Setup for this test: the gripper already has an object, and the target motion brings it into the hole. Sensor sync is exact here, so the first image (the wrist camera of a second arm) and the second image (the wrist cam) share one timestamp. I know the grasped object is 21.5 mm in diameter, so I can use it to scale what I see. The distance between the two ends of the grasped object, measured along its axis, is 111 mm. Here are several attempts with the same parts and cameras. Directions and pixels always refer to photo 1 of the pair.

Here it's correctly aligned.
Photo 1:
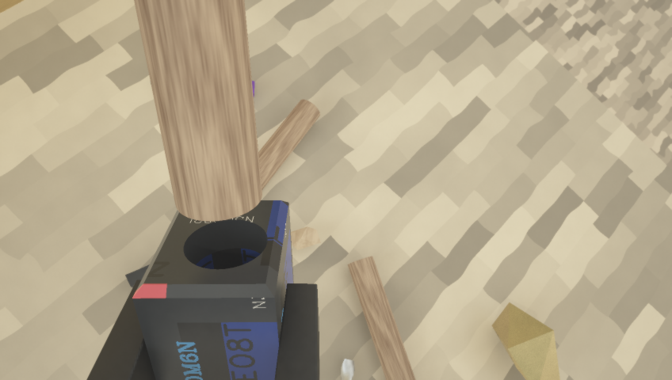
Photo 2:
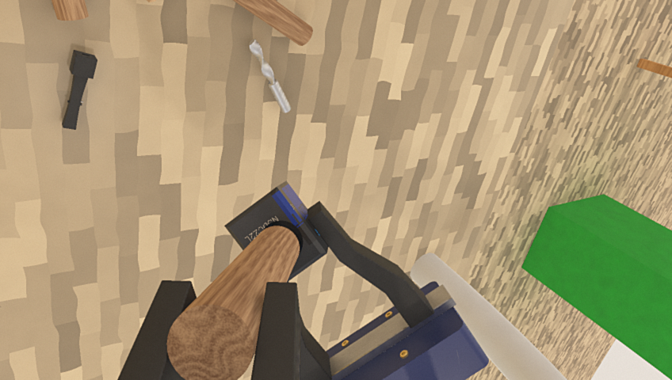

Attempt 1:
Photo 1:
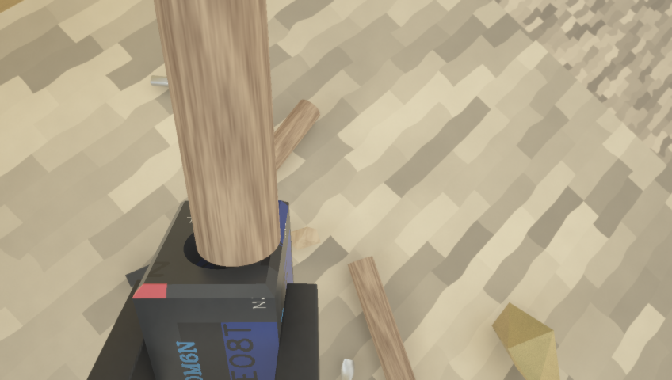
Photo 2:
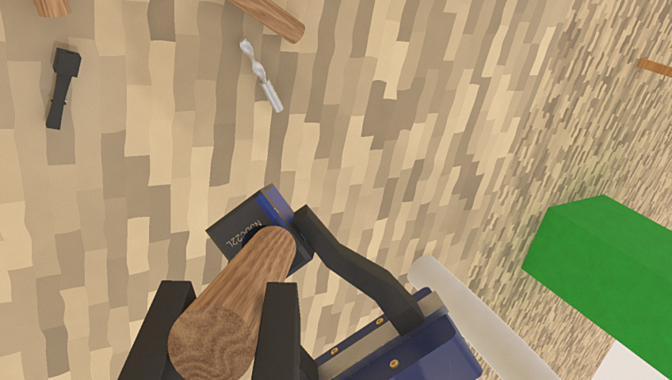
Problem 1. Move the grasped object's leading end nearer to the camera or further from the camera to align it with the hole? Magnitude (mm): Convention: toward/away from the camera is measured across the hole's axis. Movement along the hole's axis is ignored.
3.5 mm further
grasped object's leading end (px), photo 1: (239, 239)
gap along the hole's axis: 2.9 mm

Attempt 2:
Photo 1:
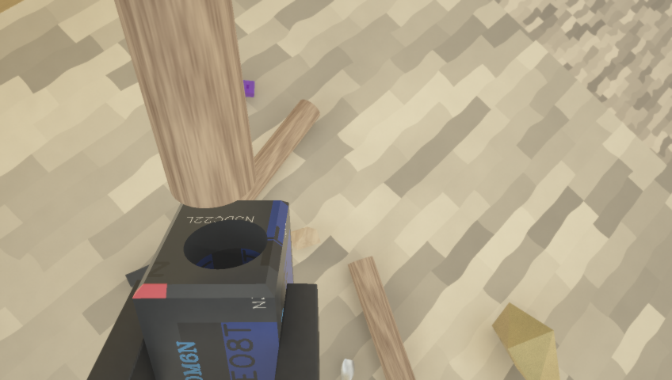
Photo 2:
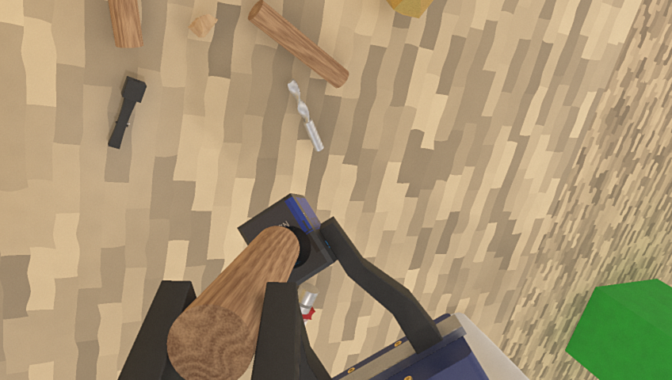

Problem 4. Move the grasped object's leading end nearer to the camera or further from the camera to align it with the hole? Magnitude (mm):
2.4 mm nearer
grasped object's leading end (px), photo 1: (213, 179)
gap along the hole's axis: 18.1 mm

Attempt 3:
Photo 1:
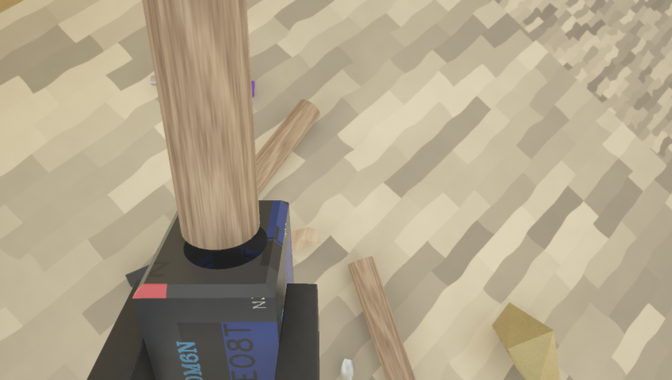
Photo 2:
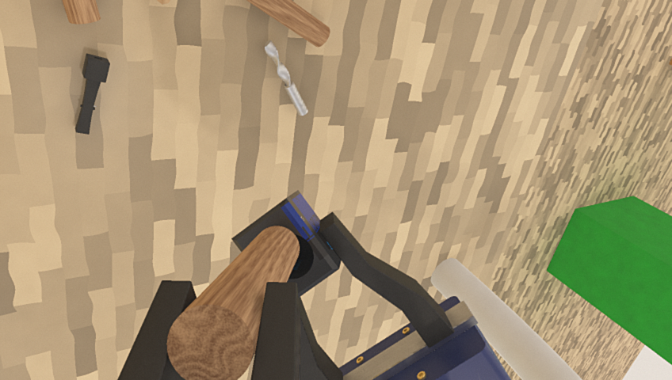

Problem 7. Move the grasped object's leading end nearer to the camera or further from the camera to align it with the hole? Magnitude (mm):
7.6 mm nearer
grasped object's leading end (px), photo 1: (221, 225)
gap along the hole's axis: 0.6 mm

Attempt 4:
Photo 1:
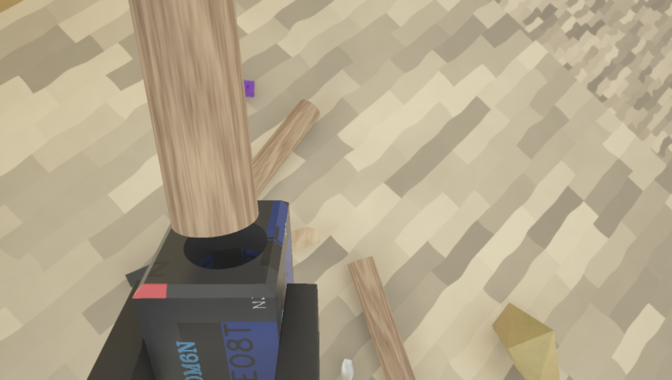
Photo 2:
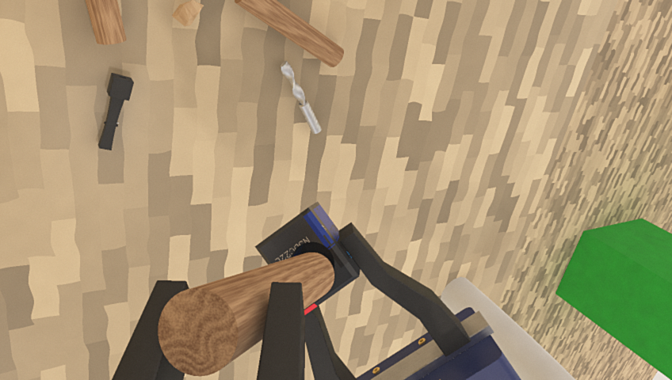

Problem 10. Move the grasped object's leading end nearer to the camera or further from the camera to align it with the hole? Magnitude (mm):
2.9 mm further
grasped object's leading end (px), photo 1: (215, 217)
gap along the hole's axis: 10.2 mm
